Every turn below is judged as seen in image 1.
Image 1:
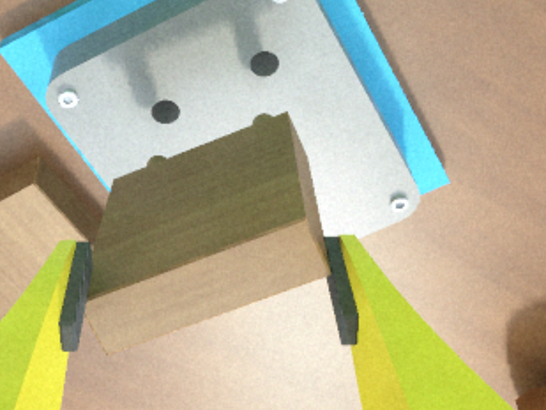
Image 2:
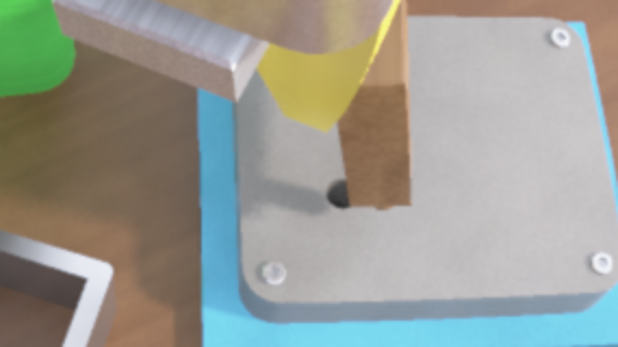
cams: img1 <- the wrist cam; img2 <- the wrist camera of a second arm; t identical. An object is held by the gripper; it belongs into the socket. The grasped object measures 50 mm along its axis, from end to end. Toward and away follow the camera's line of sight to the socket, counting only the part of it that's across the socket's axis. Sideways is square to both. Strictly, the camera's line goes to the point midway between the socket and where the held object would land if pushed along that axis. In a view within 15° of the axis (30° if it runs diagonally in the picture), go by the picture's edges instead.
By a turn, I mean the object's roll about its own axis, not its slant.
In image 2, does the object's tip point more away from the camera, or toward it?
Away
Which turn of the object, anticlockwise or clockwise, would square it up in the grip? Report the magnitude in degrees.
Clockwise, 23°
